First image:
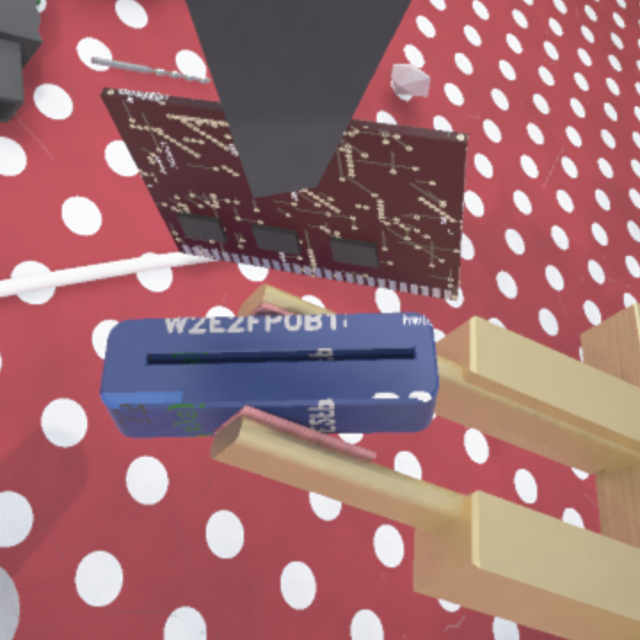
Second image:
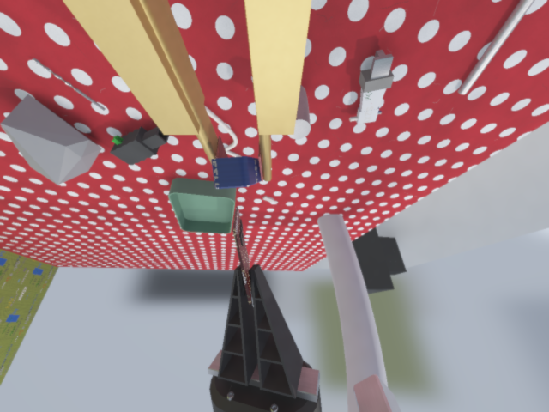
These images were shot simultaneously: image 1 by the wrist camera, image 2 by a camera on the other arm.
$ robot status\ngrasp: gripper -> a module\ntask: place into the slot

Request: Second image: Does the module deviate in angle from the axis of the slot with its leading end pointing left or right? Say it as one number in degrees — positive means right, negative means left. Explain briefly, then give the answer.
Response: Leading end at (235, 215)
30 mm back along its center line: (244, 255)
If it were straight, that would be at (240, 257)
The difference has a component of 4.0 px right
At about 1.43 px/mm, that's 4.0 / 1.43 = 2.8 mm
Its rear end leans asin(2.8 / 30) = 5° that way, so its leading end points left
=> -5
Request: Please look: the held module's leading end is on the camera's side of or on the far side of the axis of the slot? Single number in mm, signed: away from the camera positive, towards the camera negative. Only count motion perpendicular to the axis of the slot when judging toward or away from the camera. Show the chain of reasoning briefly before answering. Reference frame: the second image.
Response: The second image: leading end at (235, 215), slot at (244, 183)
The first image: leading end at (314, 273), slot at (280, 355)
Let g be the gap along the axis, d the offset away from the second image's camera, and s the offset to the right in the second image
s ≈ -8.5 mm
In the second image it looks 21.2 mm out along the axis: 1.0 g - 0.07 d = 21.2
In the first image it looks 8.6 mm across the axis (right is positive): -0.9 d - 0.43 s = 8.6
Solving: g = 20.8 mm, d = -5.5 mm
=> -5.5
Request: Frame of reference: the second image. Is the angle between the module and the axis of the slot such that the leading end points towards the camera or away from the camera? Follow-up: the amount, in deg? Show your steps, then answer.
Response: Leading end at (235, 215)
30 mm back along its center line: (244, 255)
If it were straight, that would be at (240, 257)
The difference has a component of 1.0 px away from the camera
At about 0.59 px/mm, that's 1.0 / 0.59 = 1.7 mm
Its rear end leans asin(1.7 / 30) = 3° that way, so its leading end points towards the camera
=> 3° towards
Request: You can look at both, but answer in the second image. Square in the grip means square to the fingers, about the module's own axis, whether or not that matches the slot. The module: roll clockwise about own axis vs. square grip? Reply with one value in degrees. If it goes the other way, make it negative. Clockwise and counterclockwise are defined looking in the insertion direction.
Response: 26
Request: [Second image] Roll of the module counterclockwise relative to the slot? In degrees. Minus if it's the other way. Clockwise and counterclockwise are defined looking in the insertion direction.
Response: -15
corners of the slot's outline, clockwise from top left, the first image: (147, 353), (414, 347), (415, 358), (145, 364)
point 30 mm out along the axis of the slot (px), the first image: (268, 278)
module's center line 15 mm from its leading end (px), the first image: (304, 233)
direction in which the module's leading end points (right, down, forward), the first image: [0.12, 0.53, 0.84]
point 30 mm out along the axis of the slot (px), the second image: (249, 225)
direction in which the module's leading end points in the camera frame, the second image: [-0.15, -0.95, -0.26]
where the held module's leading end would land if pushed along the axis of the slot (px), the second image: (232, 184)
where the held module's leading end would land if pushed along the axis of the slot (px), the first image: (317, 326)
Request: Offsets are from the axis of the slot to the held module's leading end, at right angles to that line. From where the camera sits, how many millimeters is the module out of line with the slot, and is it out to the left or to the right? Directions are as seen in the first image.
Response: 8.3 mm, to the right
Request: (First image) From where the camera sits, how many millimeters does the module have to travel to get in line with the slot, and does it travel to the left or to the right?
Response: 8.3 mm, to the left
